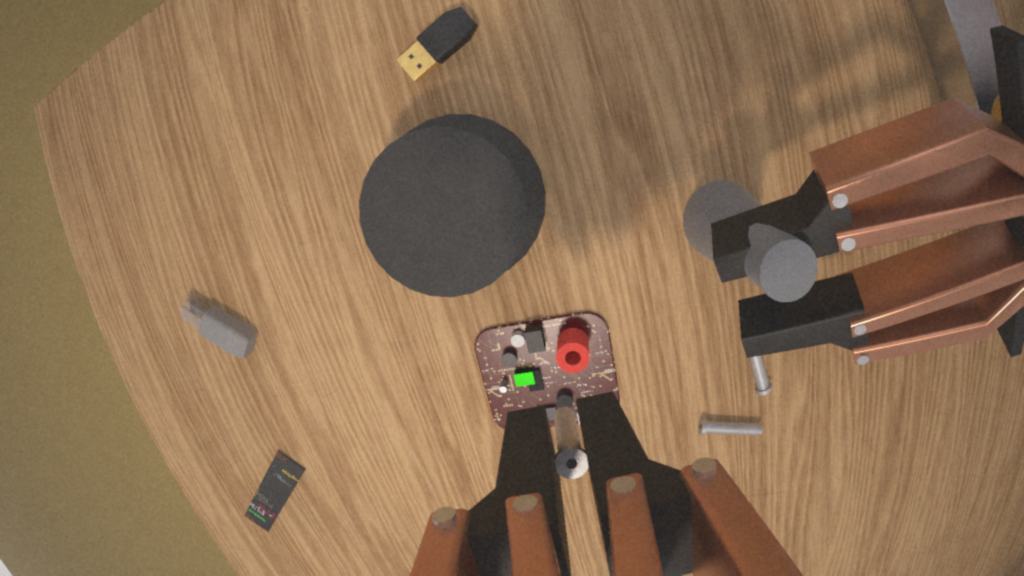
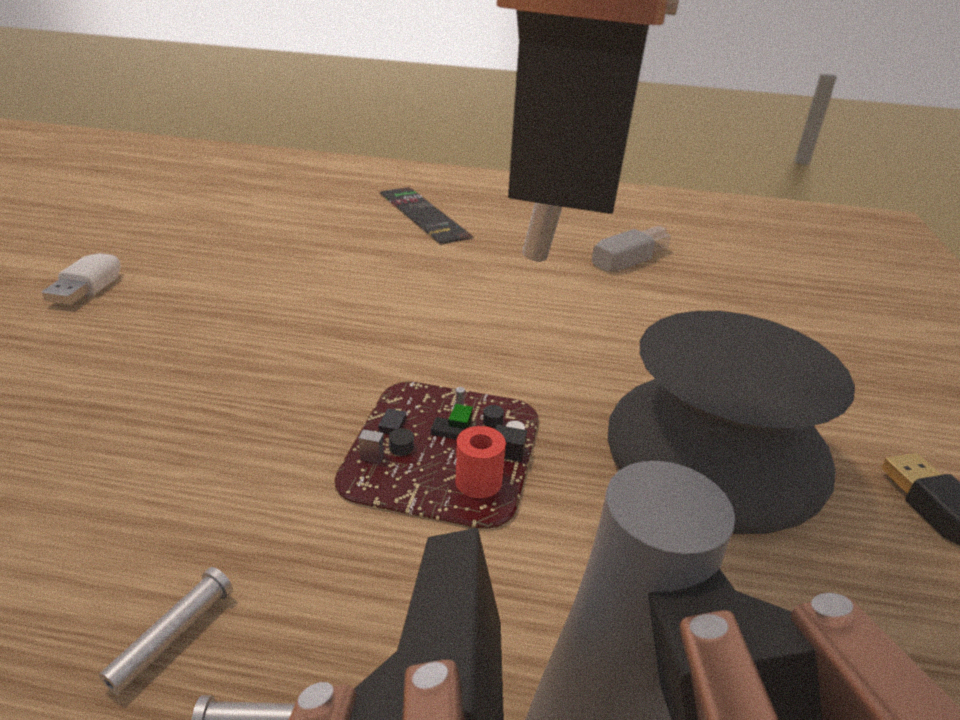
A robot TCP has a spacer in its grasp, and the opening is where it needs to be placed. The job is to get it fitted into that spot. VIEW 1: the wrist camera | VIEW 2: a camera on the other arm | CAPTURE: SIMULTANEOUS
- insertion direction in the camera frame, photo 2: [-0.05, 0.83, 0.56]
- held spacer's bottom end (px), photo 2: x=534, y=254
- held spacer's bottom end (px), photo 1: x=564, y=416
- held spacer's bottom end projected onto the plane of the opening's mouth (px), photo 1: x=567, y=336
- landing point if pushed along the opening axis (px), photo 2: x=515, y=446
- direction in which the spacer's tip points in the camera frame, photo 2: [-0.18, 0.73, 0.66]
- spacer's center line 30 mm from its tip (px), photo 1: x=571, y=461
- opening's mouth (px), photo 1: x=572, y=358

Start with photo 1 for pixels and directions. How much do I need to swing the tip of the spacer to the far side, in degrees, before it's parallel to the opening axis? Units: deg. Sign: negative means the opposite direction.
-10

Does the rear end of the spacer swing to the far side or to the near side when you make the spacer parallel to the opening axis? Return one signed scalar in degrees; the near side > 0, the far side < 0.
-10
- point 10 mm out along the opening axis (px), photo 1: x=572, y=369
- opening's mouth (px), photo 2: x=481, y=441
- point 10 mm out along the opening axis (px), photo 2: x=482, y=414

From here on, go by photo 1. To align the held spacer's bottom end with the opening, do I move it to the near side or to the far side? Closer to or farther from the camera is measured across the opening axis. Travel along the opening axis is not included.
far side

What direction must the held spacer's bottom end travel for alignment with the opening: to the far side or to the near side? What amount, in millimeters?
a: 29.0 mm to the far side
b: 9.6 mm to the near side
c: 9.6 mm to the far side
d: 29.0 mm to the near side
c
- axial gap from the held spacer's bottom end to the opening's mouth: 59.6 mm
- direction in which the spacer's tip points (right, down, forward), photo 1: [0.04, -0.14, 0.99]
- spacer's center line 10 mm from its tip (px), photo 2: x=545, y=217

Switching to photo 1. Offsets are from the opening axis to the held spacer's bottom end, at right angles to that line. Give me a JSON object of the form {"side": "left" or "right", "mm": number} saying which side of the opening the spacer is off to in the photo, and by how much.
{"side": "left", "mm": 2.4}

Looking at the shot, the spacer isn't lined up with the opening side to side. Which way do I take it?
Right

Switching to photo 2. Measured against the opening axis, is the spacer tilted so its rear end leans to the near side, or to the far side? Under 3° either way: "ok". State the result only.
near side

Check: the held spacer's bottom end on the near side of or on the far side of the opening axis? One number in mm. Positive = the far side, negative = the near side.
-0.9

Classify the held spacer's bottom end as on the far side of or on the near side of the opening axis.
near side
